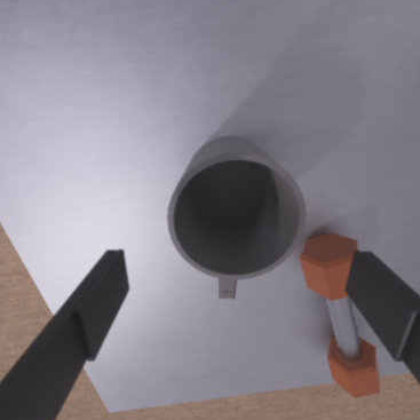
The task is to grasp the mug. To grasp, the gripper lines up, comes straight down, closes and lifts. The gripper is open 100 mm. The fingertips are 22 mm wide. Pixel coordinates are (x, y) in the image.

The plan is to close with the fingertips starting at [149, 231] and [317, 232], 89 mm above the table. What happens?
It's held firmly, and lifts cleanly.
